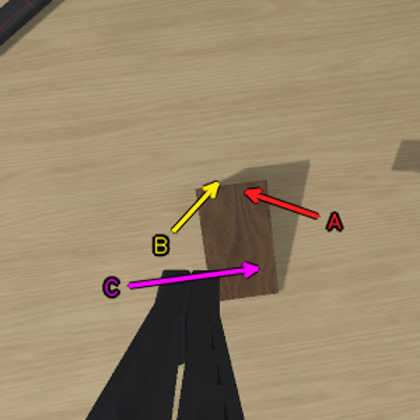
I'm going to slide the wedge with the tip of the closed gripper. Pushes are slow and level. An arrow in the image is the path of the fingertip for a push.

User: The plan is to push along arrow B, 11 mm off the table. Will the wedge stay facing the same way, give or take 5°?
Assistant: No.
